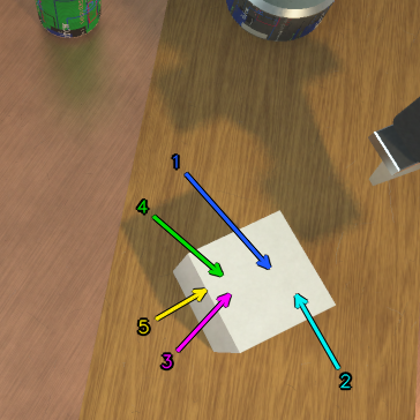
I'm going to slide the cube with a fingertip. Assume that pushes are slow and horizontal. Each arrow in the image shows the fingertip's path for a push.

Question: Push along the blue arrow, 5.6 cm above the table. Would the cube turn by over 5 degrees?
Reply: Yes
